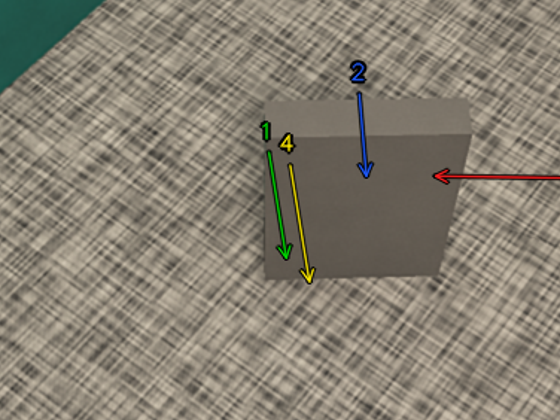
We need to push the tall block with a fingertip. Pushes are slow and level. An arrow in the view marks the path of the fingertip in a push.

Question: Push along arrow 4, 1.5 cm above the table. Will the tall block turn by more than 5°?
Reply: Yes
